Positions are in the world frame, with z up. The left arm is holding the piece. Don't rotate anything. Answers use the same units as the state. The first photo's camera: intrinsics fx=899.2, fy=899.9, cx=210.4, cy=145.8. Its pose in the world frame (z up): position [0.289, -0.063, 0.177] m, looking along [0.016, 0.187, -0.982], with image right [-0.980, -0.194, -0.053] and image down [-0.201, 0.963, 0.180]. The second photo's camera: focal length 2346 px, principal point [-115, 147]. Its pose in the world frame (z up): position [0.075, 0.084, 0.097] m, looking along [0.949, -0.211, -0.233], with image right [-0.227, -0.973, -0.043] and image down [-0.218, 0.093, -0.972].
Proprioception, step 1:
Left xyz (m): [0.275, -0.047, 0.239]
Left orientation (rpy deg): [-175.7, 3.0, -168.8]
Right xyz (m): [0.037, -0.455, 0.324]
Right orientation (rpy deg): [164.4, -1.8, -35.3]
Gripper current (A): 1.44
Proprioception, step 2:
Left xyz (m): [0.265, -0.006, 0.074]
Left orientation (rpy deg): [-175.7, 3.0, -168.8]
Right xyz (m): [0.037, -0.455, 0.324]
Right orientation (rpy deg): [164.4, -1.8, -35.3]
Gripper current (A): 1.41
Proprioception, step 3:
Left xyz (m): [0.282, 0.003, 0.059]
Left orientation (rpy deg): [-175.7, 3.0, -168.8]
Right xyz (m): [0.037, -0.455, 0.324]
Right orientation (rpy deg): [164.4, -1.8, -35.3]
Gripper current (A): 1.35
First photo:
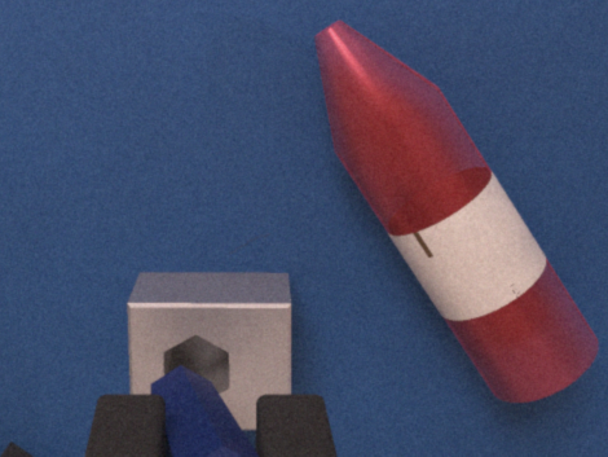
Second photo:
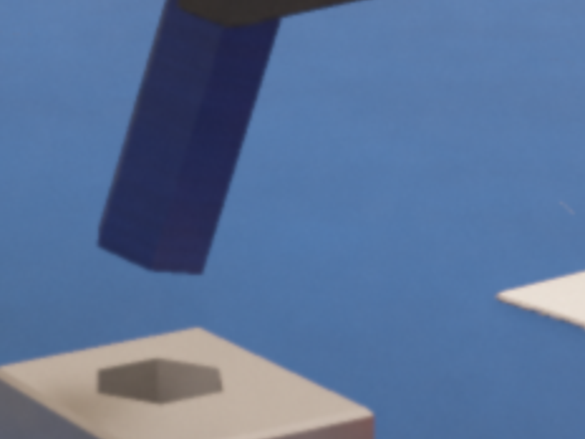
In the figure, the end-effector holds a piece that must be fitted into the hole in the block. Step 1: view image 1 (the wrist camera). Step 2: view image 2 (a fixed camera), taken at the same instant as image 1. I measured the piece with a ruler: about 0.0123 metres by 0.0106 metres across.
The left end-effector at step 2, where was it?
[0.265, -0.006, 0.074]
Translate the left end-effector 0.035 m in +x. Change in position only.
[0.035, 0.000, 0.000]
